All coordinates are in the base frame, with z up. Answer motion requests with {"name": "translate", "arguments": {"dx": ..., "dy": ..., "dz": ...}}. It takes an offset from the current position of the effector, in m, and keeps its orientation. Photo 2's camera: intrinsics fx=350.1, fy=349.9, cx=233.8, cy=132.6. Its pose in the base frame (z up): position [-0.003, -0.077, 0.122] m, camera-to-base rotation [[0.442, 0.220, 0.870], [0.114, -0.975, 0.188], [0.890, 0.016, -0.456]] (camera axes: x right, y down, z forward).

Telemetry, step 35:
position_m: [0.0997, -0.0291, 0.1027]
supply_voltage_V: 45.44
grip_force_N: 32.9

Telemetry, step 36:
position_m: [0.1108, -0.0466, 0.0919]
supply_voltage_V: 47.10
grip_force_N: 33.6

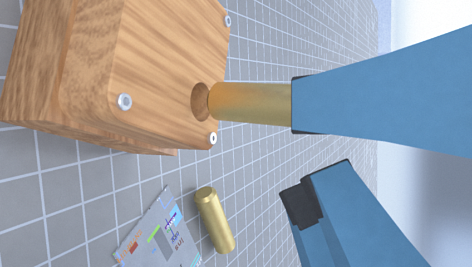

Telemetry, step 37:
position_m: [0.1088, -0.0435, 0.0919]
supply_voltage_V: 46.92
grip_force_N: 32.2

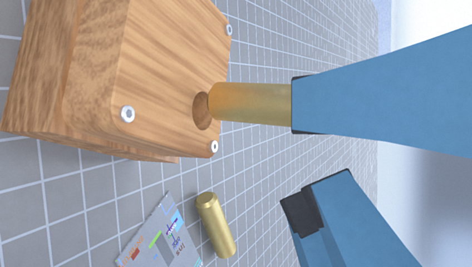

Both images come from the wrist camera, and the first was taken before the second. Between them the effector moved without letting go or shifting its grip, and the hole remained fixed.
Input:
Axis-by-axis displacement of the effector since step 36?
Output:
[-0.0020, 0.0031, 0.0000]
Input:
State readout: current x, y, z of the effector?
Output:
[0.1088, -0.0435, 0.0919]
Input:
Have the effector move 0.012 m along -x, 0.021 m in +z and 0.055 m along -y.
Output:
{"name": "translate", "arguments": {"dx": -0.0120, "dy": -0.0550, "dz": 0.0210}}
